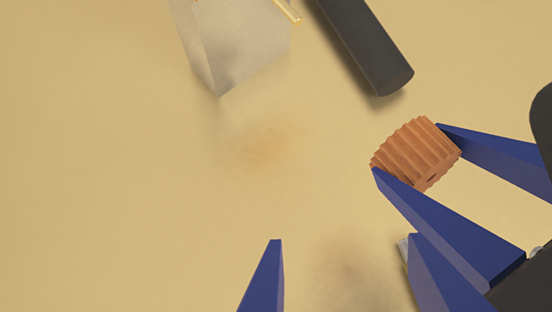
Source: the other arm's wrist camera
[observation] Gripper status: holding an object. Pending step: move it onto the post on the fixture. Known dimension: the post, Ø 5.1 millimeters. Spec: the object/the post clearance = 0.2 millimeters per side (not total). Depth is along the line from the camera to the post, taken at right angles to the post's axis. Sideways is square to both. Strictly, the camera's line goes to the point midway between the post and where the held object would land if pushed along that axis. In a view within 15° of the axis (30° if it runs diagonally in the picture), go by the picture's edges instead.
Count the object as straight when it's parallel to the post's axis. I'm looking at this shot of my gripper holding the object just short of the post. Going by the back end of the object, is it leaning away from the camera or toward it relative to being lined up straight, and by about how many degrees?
Toward the camera, 7.6°
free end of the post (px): [299, 22]
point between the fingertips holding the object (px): [405, 154]
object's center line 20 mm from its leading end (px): [431, 177]
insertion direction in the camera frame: [-0.62, -0.73, 0.28]
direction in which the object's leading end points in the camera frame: [-0.57, -0.71, 0.40]
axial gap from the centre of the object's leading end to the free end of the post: 72 mm
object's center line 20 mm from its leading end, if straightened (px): [431, 178]
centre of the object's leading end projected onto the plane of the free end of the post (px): [290, 28]
